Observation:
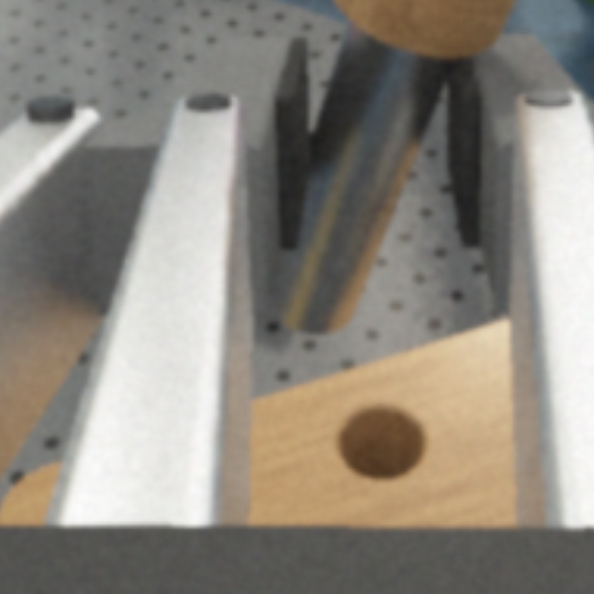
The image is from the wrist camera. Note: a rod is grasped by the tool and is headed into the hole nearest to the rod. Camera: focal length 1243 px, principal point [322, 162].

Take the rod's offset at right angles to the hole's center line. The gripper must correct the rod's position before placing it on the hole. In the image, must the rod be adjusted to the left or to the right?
To the right
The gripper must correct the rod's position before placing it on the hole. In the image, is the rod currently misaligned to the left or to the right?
To the left
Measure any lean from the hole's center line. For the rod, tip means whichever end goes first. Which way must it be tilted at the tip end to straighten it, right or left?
right
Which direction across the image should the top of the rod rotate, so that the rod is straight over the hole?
Left
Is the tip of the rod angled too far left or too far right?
Too far left
